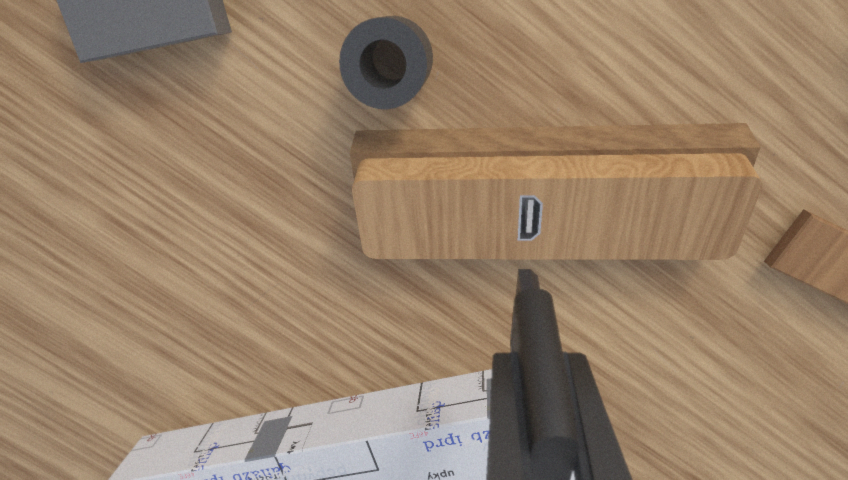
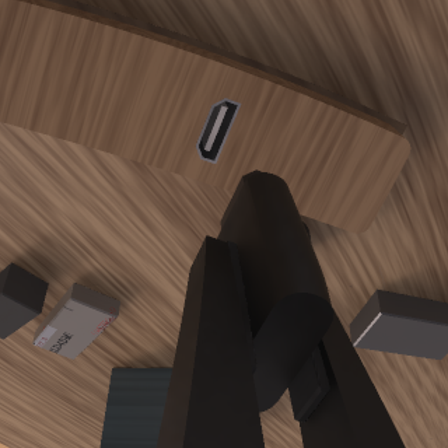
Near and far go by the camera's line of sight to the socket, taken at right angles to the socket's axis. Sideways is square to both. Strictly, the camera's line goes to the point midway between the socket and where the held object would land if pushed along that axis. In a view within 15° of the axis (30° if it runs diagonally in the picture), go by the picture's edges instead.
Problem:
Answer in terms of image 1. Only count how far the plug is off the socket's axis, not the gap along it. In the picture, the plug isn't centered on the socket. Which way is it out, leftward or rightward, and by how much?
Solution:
Leftward, 2.5 mm
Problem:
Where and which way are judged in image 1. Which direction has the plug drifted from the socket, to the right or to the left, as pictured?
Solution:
It has drifted to the left.
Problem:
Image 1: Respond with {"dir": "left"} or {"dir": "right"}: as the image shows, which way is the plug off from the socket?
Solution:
{"dir": "left"}
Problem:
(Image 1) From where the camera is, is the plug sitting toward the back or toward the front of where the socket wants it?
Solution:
front
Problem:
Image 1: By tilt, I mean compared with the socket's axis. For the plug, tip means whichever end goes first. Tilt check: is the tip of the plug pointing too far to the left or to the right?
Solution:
left
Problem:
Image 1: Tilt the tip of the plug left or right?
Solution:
Right
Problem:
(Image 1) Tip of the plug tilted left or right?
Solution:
Left
